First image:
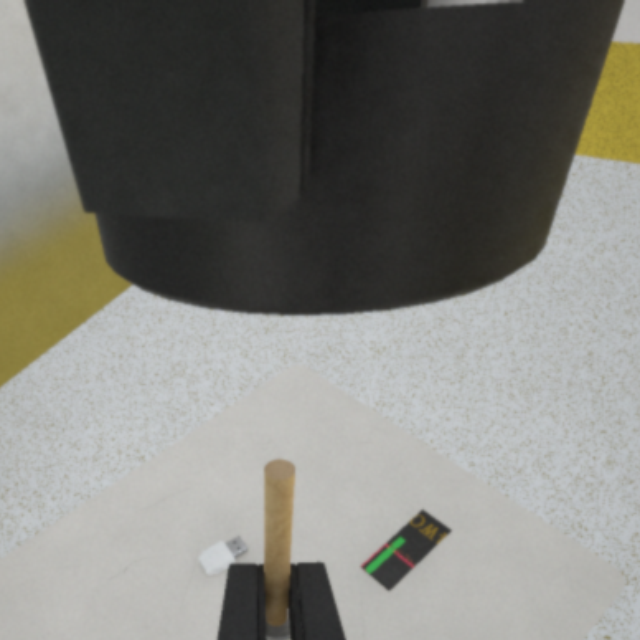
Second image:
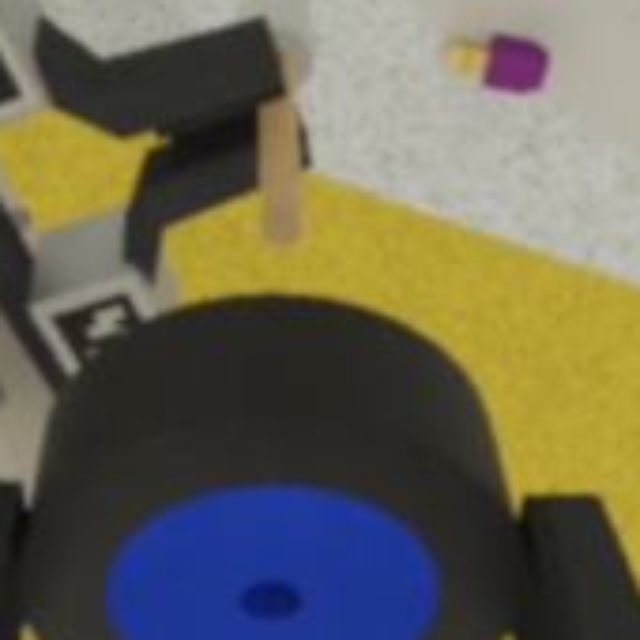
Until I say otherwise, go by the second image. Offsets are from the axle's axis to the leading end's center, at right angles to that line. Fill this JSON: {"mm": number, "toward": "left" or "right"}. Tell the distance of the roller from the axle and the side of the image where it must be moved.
{"mm": 2.0, "toward": "right"}
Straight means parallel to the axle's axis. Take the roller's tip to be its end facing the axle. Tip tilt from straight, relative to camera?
1.9° away from the camera.
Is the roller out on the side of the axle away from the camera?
Yes
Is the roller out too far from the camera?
Yes
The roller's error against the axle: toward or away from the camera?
Away
